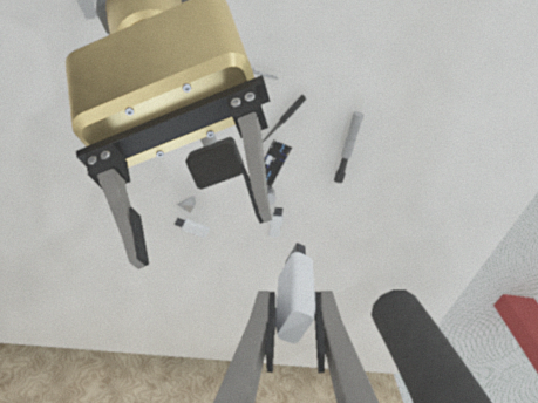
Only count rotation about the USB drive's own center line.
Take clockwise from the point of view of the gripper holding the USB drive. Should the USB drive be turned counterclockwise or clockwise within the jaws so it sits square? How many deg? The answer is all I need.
27° counterclockwise

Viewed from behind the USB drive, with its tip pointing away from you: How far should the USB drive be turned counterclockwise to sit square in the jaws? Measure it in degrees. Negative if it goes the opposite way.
+27
